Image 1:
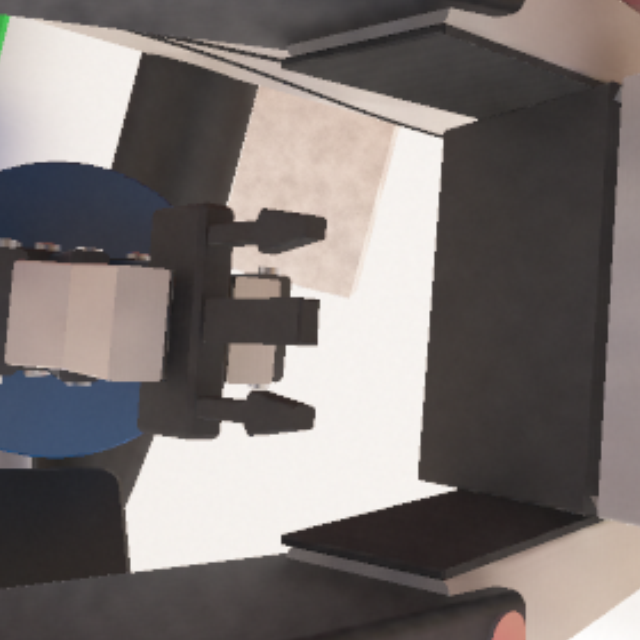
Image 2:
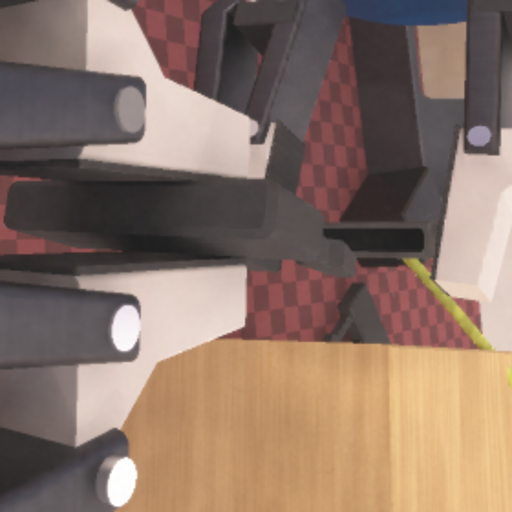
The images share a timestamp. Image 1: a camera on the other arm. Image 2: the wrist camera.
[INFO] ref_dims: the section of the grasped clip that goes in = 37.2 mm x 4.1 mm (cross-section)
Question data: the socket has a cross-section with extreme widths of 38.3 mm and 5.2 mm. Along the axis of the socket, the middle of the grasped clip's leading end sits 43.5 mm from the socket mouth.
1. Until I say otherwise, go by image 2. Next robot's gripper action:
Tilt the grasped clip's rear end 11 deg toward the bottom of the picture, pivoting on its leading end. Shift the grasped clip 3 mm toward the top of the picture and 1 mm to the far side. Then slide it straight in.
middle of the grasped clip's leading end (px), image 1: (310, 322)
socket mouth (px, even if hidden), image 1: (456, 305)
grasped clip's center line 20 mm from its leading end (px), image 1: (235, 321)
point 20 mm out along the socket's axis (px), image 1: (369, 309)
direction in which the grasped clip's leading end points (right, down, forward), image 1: [0.78, -0.01, -0.62]
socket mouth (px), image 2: (333, 239)
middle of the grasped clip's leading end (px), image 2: (259, 260)
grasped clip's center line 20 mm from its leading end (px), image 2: (207, 239)
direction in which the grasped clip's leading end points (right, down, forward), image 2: [0.54, 0.22, 0.81]
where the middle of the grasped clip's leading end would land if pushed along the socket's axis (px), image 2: (338, 254)
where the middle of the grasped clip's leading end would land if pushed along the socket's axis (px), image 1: (477, 317)
